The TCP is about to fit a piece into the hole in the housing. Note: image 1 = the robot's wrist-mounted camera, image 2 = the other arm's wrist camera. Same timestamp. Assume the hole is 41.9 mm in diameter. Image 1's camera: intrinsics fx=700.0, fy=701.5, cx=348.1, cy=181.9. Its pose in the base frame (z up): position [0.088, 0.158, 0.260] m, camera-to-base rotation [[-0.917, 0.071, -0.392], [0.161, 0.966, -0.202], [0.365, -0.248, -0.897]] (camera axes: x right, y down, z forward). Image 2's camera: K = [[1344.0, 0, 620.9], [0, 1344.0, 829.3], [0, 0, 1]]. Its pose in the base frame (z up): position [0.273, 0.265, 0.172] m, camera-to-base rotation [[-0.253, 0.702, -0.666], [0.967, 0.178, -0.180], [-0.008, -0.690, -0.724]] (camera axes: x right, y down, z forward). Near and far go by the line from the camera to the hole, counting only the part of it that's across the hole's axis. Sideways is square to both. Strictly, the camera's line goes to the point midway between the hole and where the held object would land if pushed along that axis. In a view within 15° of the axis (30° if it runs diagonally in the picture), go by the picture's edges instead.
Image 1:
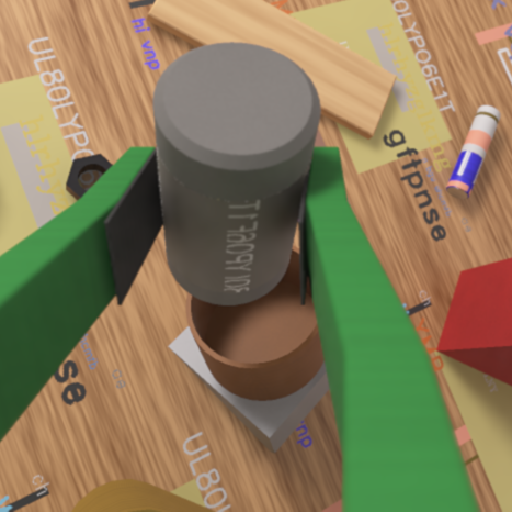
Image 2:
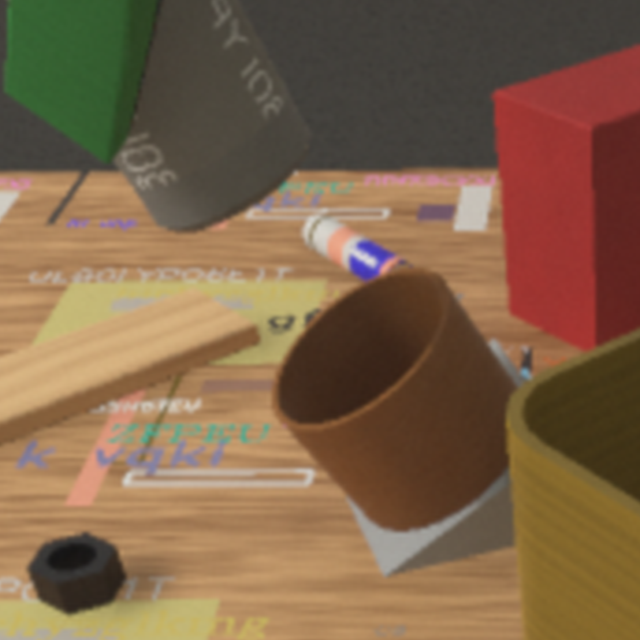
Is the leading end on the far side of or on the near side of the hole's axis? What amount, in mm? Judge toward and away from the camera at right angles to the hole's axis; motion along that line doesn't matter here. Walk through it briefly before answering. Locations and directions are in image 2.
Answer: Image 2: leading end at (238, 187), hole at (358, 347)
Image 1: leading end at (228, 252), hole at (256, 299)
Let g be the gap along the axis, d the offset away from image 2's camera, and s the offset to the right in image 2
s ≈ 1.0 mm
In image 2 it looks 33.5 mm out along the axis: 0.89 g + 0.46 d = 33.5
In image 1 it looks -4.1 mm across the axis (right is positive): 0.79 d + 0.61 s = -4.1
Solving: g = 40.7 mm, d = -6.0 mm
Answer: 6.0 mm to the near side
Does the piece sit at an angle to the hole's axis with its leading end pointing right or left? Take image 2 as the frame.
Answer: Left
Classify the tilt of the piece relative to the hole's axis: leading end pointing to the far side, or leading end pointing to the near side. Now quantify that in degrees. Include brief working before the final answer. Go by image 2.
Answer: Leading end at (238, 187)
20 mm back along its center line: (172, 77)
If it were straight, that would be at (160, 89)
The difference has a component of 3.9 px to the far side
At about 2.0 px/mm, that's 3.9 / 2.0 = 2.0 mm
Its back end leans asin(2.0 / 20) = 6° that way, so its leading end points to the near side
Answer: 6° to the near side
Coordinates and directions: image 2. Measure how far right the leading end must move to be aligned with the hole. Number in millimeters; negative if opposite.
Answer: -1.0
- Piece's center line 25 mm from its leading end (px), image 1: (232, 201)
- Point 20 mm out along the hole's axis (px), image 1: (249, 270)
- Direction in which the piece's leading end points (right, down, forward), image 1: [-0.17, 0.56, 0.81]
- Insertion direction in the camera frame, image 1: [0.00, 0.57, 0.82]
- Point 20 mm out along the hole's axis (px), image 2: (297, 270)
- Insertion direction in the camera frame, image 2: [0.45, 0.48, 0.76]
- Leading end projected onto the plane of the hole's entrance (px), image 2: (370, 355)
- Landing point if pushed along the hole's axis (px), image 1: (247, 315)
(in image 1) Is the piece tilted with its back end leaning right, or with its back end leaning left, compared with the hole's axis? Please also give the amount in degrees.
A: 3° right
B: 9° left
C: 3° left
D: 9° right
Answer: D
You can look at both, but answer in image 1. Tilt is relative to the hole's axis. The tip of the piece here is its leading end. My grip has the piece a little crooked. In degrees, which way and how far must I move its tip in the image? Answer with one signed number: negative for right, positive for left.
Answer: -9°
